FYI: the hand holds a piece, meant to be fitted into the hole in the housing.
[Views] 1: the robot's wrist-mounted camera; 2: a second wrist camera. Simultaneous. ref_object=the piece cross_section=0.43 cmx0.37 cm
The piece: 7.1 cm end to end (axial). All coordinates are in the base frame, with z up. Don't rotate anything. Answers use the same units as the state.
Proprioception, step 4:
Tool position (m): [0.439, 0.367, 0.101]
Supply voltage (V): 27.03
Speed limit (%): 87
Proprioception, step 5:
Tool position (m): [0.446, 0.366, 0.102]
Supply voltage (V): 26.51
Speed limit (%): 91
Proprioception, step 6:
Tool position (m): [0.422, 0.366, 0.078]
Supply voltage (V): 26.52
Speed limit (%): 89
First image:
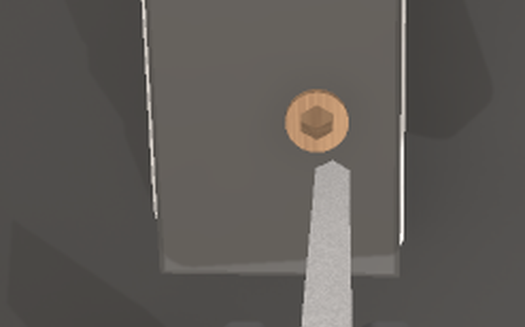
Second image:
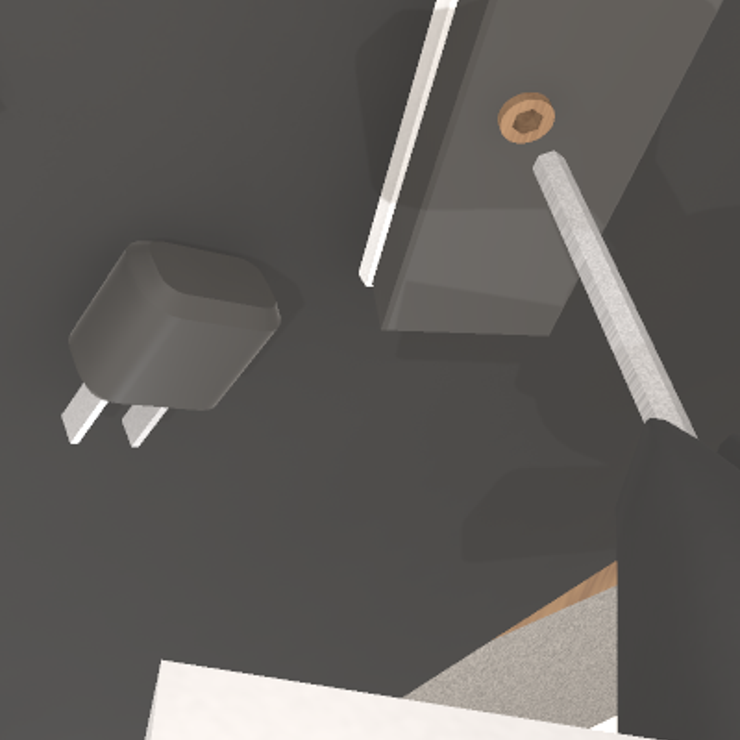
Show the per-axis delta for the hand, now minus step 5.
[-0.024, 0.000, -0.024]
